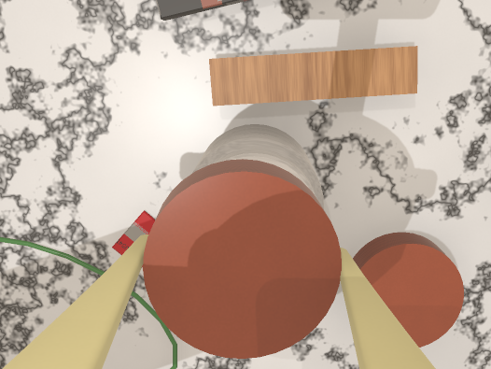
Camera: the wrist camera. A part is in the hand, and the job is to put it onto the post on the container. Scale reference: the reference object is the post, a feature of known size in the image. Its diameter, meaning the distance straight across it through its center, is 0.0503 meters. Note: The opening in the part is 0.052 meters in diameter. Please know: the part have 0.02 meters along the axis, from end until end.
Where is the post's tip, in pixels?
[253, 219]
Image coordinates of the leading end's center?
[241, 247]
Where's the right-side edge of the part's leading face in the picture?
[330, 245]
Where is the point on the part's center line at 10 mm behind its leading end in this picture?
[242, 258]
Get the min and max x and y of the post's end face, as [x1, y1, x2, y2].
[190, 156, 316, 278]
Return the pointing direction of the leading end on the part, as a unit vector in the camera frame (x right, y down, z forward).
[-0.06, -0.28, 0.96]
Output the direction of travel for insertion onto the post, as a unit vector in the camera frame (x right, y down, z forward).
[-0.01, -0.27, 0.96]
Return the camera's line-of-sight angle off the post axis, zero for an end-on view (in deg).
15
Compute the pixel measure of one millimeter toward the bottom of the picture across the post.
2.5
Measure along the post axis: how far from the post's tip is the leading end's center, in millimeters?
43 mm
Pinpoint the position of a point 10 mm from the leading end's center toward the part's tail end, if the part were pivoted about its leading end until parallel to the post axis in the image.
[240, 257]
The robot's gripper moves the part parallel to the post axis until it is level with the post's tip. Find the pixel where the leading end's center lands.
[245, 212]
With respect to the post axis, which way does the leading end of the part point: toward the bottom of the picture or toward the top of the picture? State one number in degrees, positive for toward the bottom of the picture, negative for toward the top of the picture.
0
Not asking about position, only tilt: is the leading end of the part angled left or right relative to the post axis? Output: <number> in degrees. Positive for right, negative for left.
-3
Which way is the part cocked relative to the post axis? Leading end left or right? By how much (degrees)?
3 degrees left
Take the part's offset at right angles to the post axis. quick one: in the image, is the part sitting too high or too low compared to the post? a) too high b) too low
a
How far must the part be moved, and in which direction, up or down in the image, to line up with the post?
3 mm down
